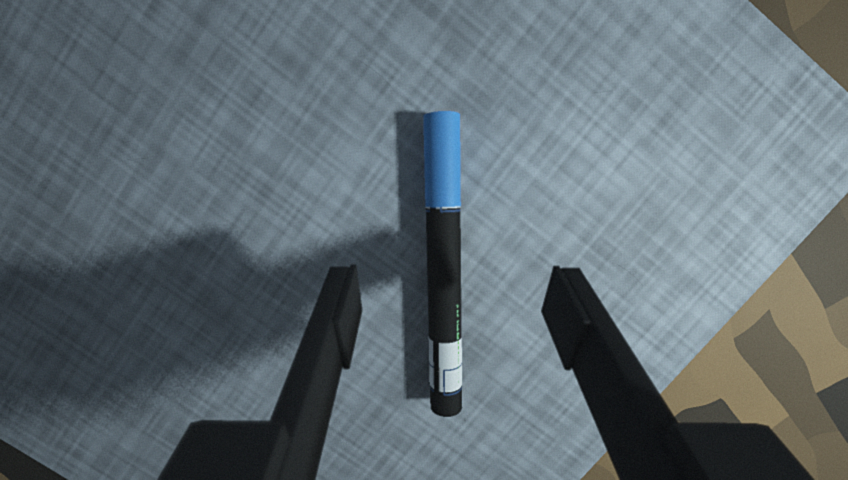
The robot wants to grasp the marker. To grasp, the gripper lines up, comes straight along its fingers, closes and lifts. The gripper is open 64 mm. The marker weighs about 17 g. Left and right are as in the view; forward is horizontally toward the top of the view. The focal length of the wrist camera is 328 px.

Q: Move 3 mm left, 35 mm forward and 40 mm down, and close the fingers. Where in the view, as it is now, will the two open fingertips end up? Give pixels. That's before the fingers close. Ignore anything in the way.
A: [369, 185] and [511, 186]

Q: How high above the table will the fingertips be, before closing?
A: 10 mm

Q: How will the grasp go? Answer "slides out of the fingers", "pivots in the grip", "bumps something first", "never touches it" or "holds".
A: holds
